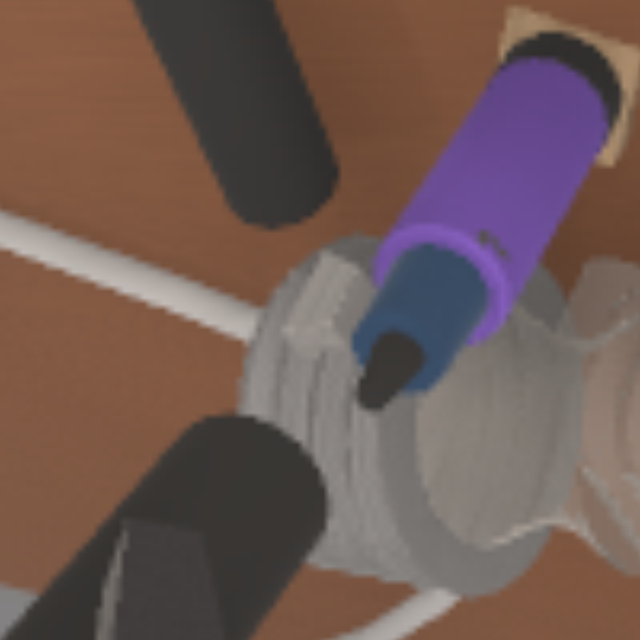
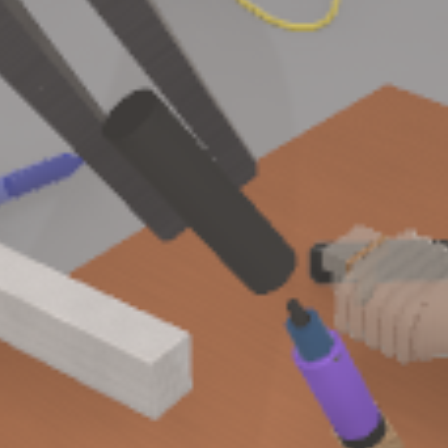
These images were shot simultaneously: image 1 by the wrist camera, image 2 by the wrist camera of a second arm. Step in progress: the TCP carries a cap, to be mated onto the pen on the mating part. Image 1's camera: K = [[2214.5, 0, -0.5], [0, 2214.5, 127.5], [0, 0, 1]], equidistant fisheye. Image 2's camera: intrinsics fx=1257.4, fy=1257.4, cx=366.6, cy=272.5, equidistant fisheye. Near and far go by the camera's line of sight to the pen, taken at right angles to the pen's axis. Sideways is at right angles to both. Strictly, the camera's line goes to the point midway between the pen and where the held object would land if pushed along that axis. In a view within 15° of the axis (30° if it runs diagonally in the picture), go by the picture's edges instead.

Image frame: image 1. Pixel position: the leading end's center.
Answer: [247, 490]

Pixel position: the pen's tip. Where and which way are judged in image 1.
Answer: [370, 398]

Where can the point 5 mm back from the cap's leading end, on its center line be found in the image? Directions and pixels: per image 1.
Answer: [222, 523]

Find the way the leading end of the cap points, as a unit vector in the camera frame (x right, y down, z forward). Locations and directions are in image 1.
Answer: [0.46, -0.34, 0.82]

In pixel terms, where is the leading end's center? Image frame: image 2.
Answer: [271, 270]

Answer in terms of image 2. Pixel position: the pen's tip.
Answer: [291, 303]

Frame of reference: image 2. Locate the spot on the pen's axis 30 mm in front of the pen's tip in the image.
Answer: [241, 211]

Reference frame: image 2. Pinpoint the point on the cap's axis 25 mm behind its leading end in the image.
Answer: [208, 201]

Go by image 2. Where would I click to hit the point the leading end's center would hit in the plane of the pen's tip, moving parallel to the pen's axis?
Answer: [296, 314]

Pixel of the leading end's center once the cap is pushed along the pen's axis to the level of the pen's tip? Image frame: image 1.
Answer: [324, 375]

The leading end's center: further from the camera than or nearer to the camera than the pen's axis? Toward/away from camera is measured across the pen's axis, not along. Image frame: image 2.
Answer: Nearer

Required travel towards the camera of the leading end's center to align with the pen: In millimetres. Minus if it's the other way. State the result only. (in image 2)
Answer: -4.1

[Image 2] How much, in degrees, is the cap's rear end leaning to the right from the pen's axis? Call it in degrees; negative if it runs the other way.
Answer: -11
